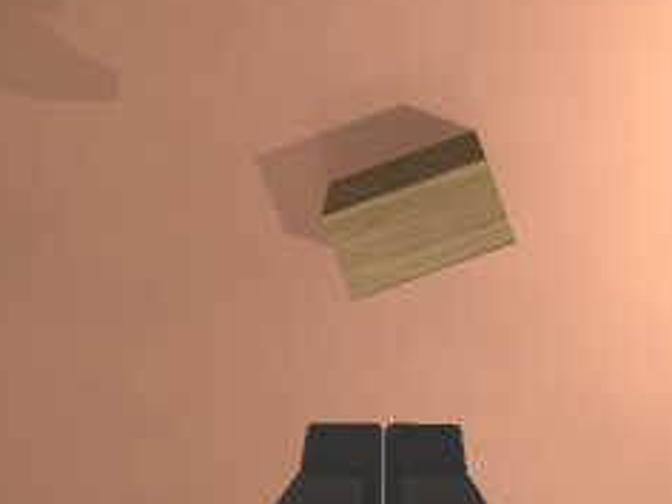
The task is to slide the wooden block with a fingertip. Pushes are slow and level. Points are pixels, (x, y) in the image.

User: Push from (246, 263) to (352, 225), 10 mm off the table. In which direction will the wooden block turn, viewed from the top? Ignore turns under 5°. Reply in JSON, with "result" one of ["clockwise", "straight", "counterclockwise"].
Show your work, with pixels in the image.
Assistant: In the image, it goes mostly right.
The center of mass is at (417, 210). Projected to the push's height, it's at (416, 203).
The push's line passes through the center of mass.
Pushing right, through the center of mass, slides it with almost no turn.
Answer: {"result": "straight"}
